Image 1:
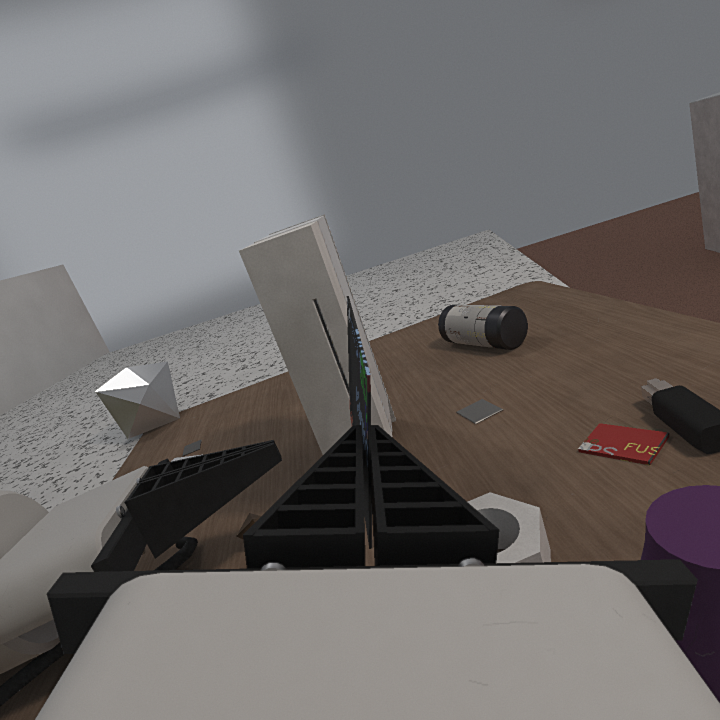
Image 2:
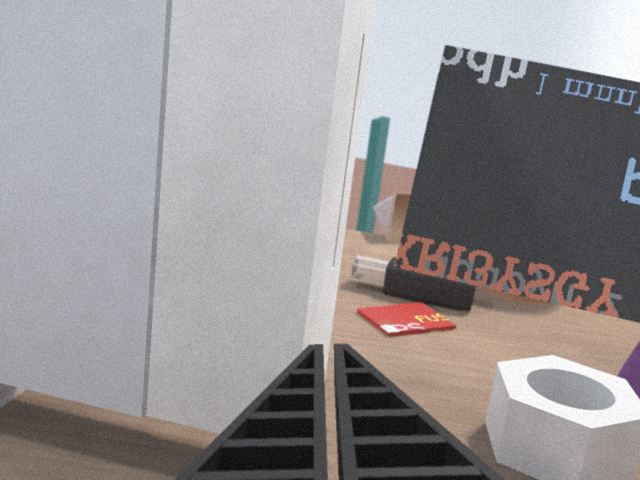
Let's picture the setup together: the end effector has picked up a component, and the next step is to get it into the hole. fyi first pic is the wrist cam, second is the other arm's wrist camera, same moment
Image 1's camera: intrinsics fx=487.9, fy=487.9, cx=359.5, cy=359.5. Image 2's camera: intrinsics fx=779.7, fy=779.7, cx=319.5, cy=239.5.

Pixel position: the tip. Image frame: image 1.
(349,357)

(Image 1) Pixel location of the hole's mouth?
(335,354)

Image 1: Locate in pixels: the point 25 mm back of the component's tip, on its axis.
(353,379)

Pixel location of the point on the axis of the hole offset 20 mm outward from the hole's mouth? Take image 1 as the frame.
(333,369)

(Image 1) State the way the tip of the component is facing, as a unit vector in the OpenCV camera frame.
[-0.08, -0.35, 0.93]

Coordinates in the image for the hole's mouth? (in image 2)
(347,156)

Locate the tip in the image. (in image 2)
(419,155)

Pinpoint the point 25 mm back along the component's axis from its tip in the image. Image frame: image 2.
(524,177)

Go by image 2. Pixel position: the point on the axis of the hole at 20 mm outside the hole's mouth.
(433,170)

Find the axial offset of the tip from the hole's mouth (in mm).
16

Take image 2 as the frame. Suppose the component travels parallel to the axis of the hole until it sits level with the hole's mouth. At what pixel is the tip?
(355,145)

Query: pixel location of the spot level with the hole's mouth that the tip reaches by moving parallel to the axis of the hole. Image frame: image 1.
(349,346)

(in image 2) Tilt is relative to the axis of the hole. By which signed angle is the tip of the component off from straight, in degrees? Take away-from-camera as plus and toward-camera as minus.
-4.0°

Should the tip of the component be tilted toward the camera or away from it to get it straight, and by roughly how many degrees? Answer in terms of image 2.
Away from the camera, 4.0°

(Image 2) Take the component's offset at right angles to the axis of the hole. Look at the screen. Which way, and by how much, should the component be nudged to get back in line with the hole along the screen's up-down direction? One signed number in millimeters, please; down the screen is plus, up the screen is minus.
+3 mm

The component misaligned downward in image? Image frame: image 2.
No

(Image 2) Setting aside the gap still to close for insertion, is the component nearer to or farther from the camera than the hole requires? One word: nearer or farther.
farther

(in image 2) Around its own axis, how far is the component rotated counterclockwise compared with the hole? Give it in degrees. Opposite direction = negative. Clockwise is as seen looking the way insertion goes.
-17.7

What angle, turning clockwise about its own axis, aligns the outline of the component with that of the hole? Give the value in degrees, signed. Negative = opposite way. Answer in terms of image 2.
-17.7

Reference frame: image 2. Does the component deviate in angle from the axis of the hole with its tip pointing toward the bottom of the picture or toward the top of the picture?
Up

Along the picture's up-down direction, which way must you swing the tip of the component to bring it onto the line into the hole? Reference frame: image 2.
Downward

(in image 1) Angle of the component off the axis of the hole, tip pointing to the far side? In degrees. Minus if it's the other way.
-1.6

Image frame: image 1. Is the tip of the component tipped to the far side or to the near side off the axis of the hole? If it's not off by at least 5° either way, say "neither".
neither
